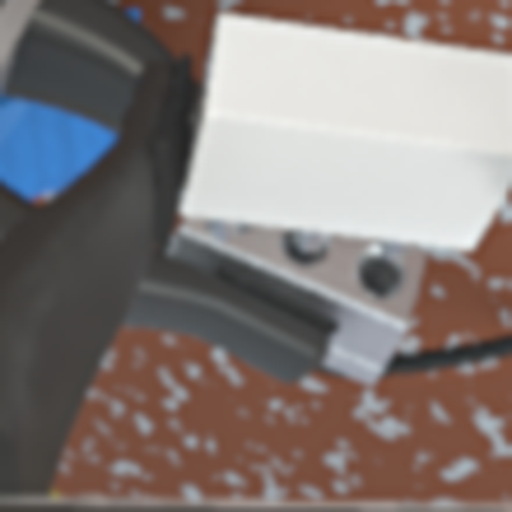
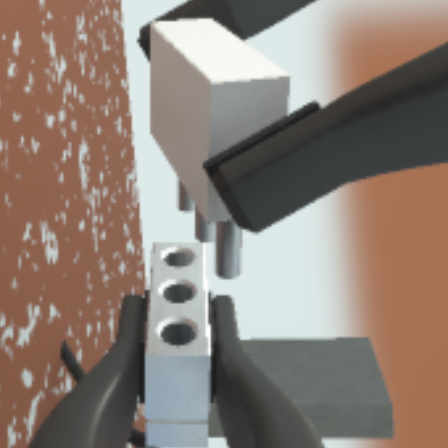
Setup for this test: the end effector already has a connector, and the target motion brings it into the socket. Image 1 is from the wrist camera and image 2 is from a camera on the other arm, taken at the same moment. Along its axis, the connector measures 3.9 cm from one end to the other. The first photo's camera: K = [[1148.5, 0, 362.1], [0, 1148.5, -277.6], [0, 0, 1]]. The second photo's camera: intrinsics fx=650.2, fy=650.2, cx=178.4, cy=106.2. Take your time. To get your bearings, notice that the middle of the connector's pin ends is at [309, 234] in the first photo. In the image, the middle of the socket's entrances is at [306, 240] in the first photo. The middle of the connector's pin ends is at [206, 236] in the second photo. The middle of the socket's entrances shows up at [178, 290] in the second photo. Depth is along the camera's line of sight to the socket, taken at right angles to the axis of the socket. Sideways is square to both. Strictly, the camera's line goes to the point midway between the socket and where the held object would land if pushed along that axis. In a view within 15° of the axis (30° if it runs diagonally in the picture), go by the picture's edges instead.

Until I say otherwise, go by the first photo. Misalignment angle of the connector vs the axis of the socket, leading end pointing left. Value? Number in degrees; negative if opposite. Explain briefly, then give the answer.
Leading end at [309, 234]
30 mm back along its center line: [354, 124]
If it were straight, that would be at [354, 124]
The difference has a component of 0.0 px left
At about 8.33 px/mm, that's 0.0 / 8.33 = 0.0 mm
Its back end leans asin(0.0 / 30) = 0° that way
Answer: 0
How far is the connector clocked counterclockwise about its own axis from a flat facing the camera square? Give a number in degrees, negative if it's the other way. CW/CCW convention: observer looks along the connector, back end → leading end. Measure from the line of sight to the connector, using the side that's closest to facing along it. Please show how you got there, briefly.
Across its leading end, its midline runs from [207, 222] to [409, 246]
Square to the camera, that would run from [216, 190] to [403, 279]
So it's rolled about 19° counterclockwise
Answer: 19
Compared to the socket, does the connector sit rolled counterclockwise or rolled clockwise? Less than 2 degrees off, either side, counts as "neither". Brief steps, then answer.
Across its leading end, its midline runs from [207, 222] to [409, 246]
Matched to the socket, that would run from [215, 194] to [405, 275]
So it's rolled about 17° counterclockwise
Answer: counterclockwise
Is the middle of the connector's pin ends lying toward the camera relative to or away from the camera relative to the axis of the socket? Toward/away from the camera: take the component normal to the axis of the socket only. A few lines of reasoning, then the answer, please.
The first photo: leading end at [309, 234], socket at [306, 240]
The second photo: leading end at [206, 236], socket at [178, 290]
Let g be the gap along the axis, d the offset away from the first photo's camera, and s the offset to the right in the first photo
s ≈ 0.1 mm
In the first photo it looks 0.8 mm out along the axis: 0.44 g + 0.9 d = 0.8
In the second photo it looks 10.4 mm out along the axis: 0.79 g + 0.02 d + 0.61 s = 10.4
Solving: g = 13.2 mm, d = -5.6 mm
Answer: toward
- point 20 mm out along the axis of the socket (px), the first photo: [332, 176]
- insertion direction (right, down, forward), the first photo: [-0.21, 0.73, 0.65]
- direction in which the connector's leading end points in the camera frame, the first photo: [-0.21, 0.73, 0.65]
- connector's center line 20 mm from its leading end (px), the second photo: [208, 144]
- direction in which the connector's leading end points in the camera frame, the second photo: [-0.01, 0.93, 0.37]
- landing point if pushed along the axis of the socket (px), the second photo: [204, 291]
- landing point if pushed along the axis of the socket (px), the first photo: [292, 274]
